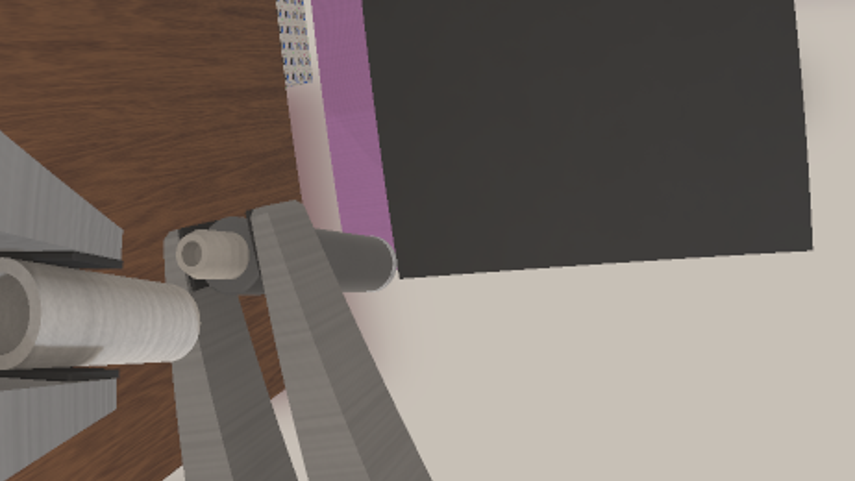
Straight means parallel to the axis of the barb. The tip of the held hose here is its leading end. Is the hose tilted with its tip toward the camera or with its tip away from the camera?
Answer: It's tilted 10° with its tip away from the camera.
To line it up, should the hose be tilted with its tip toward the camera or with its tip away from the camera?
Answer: Tilt it 10° with its tip toward the camera.
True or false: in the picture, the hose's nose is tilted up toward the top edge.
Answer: False
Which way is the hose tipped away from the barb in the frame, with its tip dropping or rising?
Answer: dropping
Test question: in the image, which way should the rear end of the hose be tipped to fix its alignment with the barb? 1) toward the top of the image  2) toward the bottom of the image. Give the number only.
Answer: 2
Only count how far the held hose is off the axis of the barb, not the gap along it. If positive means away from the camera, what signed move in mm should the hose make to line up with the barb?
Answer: +1.2 mm
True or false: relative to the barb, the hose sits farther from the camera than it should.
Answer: False
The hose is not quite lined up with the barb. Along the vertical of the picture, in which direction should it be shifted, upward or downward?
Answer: Upward
